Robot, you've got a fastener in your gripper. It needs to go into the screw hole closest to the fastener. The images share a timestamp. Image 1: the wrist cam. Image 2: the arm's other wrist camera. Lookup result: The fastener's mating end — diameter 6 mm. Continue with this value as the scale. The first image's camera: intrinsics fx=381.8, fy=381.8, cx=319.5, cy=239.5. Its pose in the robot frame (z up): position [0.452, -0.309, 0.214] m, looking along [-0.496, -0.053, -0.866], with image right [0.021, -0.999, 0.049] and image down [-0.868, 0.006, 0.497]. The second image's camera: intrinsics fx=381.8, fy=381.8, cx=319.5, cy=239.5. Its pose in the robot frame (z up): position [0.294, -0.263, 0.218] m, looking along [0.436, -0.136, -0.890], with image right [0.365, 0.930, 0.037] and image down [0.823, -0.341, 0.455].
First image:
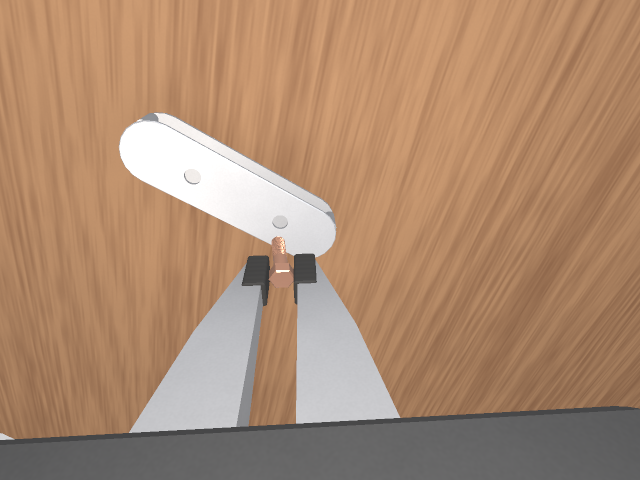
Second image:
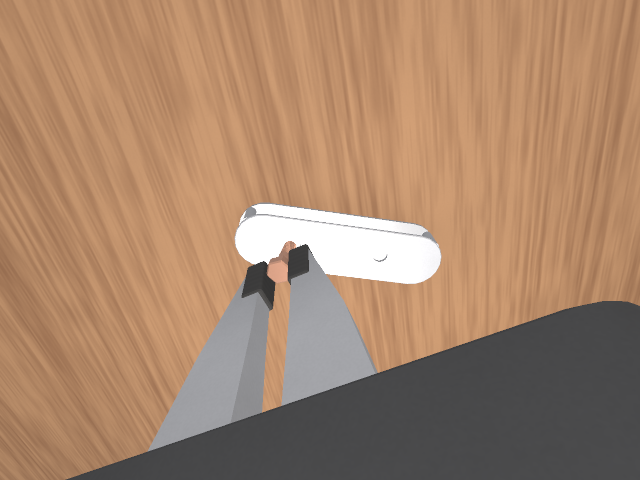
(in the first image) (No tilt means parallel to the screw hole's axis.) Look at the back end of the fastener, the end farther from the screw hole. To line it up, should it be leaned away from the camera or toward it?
Toward it
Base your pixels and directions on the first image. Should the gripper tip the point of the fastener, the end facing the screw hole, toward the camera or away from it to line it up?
Away from it
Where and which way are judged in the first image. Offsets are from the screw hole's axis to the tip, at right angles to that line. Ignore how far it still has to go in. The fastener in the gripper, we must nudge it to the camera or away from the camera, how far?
To the camera, 4.4 mm.
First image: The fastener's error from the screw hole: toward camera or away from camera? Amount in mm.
Away from camera, 4.4 mm.
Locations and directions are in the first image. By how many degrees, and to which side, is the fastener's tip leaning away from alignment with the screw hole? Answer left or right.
7 degrees, left
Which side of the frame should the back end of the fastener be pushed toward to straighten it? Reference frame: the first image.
Left
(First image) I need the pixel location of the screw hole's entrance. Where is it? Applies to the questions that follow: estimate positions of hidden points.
(280, 222)
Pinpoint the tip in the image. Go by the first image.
(278, 241)
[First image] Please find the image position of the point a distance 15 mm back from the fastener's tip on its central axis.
(280, 263)
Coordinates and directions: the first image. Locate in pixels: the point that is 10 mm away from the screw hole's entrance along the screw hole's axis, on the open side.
(279, 232)
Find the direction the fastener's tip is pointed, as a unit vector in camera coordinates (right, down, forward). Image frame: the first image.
[-0.16, -0.60, 0.79]
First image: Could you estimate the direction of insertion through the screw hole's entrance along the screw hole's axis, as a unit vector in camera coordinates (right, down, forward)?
[-0.05, -0.50, 0.87]
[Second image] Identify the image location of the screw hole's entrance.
(293, 244)
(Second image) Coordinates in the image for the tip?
(290, 246)
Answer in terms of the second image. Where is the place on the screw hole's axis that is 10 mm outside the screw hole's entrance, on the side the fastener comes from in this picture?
(292, 254)
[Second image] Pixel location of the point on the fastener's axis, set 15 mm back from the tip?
(283, 261)
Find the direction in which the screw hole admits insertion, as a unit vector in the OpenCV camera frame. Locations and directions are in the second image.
[-0.04, -0.46, 0.89]
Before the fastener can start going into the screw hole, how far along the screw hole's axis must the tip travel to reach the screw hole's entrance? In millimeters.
10.3 mm
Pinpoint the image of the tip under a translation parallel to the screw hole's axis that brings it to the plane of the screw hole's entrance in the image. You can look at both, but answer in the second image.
(291, 236)
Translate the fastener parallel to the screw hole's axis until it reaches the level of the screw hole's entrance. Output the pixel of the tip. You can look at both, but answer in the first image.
(279, 230)
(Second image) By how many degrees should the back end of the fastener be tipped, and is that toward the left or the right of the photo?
9°, toward the right.
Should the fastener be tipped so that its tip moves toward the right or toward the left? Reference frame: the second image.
Its tip should move toward the left.
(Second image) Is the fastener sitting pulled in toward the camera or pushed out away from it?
Pulled in toward the camera, 4.2 mm.
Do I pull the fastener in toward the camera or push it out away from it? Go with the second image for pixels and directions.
Push it out away from the camera, 4.2 mm.
